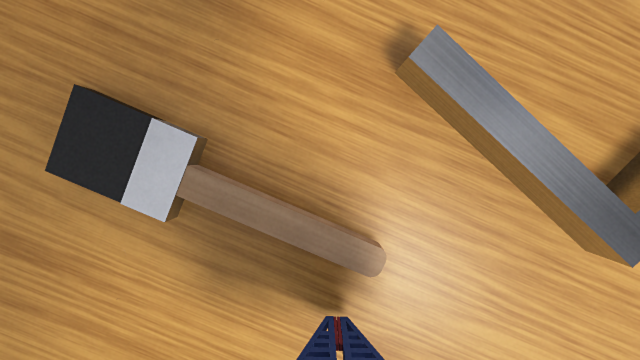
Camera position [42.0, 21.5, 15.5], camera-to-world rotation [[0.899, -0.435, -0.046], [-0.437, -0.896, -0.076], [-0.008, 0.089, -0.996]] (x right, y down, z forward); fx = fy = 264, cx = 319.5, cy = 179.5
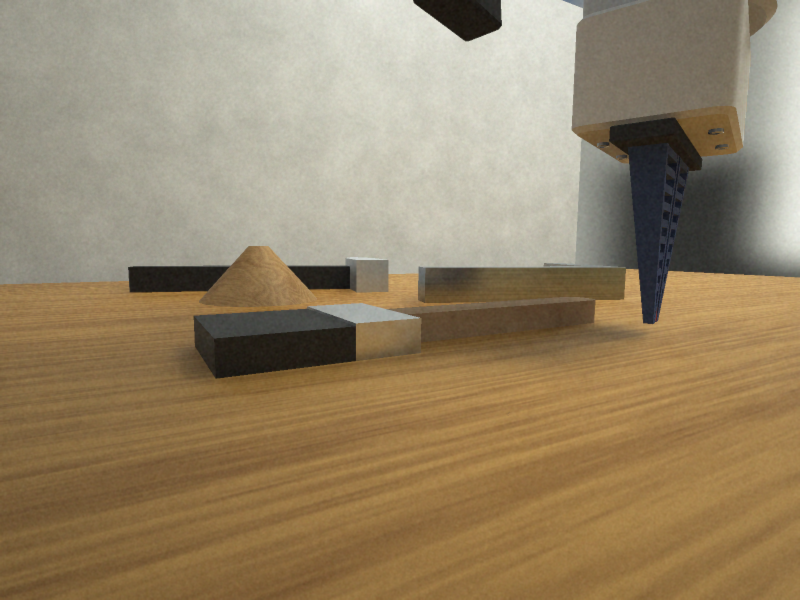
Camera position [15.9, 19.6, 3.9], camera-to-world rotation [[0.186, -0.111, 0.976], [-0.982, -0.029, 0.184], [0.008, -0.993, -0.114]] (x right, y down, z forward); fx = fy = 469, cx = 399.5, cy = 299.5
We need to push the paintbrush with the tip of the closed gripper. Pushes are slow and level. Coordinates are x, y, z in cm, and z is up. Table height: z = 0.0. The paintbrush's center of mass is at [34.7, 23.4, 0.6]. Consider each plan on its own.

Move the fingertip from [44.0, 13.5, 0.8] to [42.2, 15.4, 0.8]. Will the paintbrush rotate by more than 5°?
No

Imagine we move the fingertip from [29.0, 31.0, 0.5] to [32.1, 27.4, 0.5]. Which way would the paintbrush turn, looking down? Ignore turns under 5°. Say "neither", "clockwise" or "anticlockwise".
neither

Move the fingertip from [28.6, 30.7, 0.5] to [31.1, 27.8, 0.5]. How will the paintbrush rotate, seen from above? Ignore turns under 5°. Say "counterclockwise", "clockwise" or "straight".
straight

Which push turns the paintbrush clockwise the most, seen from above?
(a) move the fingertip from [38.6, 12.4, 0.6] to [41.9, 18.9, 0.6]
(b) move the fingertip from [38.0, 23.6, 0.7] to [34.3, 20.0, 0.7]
(b)

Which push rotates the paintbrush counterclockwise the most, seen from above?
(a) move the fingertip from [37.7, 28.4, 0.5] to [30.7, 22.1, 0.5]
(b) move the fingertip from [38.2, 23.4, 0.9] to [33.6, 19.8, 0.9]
(a)
